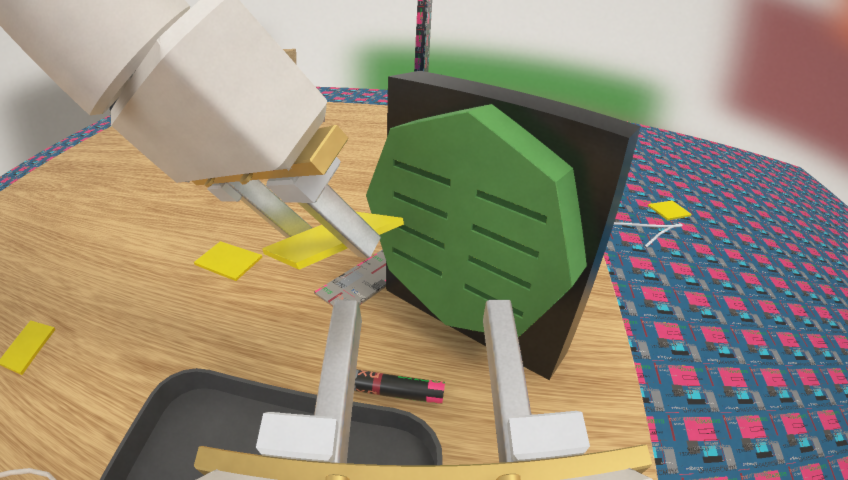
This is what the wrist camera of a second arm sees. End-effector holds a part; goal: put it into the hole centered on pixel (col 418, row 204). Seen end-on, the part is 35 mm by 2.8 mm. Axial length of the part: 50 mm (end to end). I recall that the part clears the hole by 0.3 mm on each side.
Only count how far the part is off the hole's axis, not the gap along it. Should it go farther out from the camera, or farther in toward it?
Farther out from the camera, 9.9 mm.
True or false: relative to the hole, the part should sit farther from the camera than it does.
True
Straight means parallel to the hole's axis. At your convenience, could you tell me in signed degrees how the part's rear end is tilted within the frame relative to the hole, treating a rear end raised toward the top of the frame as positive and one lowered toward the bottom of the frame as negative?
+6°
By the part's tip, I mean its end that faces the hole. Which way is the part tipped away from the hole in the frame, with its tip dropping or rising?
dropping
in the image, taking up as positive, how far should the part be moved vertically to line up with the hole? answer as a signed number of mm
-4.1 mm
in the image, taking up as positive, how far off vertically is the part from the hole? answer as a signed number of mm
+4.1 mm
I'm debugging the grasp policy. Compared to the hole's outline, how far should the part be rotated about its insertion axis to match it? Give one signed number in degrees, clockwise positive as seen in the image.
19°
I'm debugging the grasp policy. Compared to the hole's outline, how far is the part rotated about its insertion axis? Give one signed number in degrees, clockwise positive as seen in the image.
-19°
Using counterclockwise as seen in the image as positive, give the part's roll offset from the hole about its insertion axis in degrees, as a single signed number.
19
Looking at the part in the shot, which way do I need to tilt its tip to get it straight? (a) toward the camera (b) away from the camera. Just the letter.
b
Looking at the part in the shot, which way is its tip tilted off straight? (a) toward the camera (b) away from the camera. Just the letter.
a
